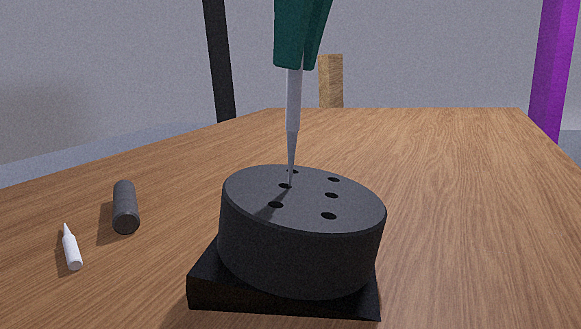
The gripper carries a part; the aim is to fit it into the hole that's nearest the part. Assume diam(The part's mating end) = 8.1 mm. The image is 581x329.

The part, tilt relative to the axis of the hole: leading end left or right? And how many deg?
right, 6 degrees
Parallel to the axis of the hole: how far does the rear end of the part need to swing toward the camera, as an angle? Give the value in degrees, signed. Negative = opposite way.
-6
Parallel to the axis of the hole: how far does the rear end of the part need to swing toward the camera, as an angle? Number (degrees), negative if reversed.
-6
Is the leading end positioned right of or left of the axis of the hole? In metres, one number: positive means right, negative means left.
0.0034
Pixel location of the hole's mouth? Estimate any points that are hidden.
(285, 185)
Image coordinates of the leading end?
(289, 185)
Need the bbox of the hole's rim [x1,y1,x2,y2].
[278, 183, 292, 188]
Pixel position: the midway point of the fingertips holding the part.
(293, 68)
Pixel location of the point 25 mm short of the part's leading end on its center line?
(291, 154)
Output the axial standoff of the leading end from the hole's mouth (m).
0.0012 m
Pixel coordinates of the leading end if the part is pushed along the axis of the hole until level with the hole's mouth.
(289, 187)
